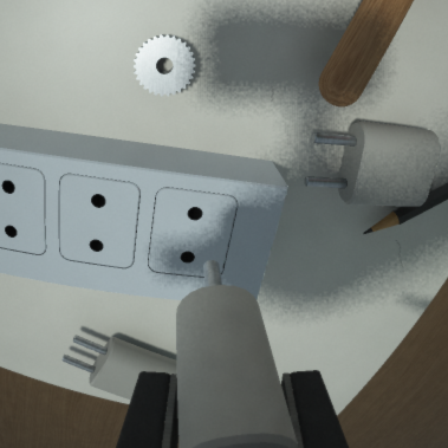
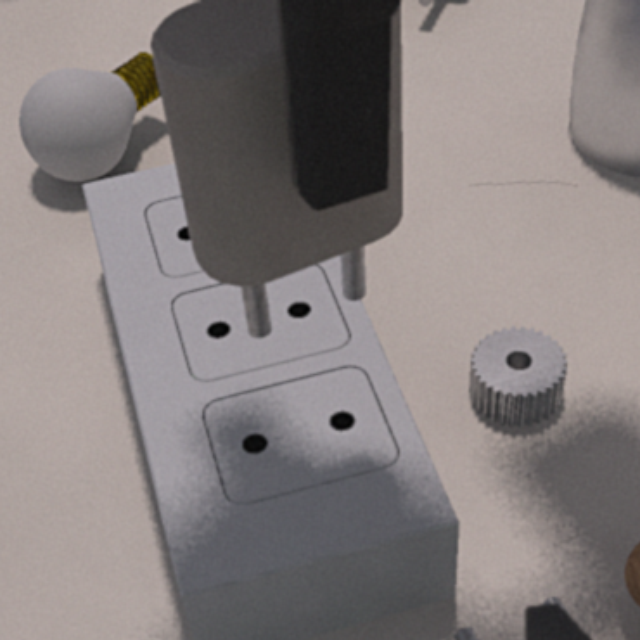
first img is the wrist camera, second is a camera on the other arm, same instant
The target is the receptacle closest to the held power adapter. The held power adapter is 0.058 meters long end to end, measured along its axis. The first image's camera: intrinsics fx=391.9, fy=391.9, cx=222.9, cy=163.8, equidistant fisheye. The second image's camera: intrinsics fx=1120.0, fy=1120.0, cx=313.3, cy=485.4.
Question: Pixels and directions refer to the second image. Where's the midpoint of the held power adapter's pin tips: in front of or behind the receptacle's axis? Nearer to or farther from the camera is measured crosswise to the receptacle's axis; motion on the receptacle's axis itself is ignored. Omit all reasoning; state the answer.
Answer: in front
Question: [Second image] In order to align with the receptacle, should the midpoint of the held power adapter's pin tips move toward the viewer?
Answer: no
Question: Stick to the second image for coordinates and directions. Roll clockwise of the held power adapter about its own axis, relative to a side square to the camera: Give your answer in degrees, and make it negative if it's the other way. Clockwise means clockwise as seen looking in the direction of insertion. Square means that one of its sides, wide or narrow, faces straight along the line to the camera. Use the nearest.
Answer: -21
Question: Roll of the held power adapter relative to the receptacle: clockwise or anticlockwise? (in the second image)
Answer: anticlockwise
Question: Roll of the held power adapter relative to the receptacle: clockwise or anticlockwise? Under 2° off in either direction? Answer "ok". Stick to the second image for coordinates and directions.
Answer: anticlockwise
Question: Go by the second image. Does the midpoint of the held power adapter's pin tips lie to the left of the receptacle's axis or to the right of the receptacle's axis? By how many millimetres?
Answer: right, 4 mm
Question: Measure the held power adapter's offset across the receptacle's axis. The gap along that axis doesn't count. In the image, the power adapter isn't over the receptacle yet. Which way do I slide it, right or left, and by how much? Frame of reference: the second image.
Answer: Left, 4 mm
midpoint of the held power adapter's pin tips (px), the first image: (211, 292)
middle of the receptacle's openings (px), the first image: (191, 236)
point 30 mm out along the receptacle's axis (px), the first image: (194, 286)
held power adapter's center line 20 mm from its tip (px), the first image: (218, 342)
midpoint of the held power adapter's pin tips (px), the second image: (307, 312)
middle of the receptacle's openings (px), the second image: (298, 432)
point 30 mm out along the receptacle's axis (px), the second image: (285, 331)
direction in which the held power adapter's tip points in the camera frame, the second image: [0.07, 0.60, 0.80]
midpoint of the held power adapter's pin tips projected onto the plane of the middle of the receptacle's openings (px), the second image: (321, 441)
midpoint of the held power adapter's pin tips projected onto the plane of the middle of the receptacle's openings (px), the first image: (203, 228)
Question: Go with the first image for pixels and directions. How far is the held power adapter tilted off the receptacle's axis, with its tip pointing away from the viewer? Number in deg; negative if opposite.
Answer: 0
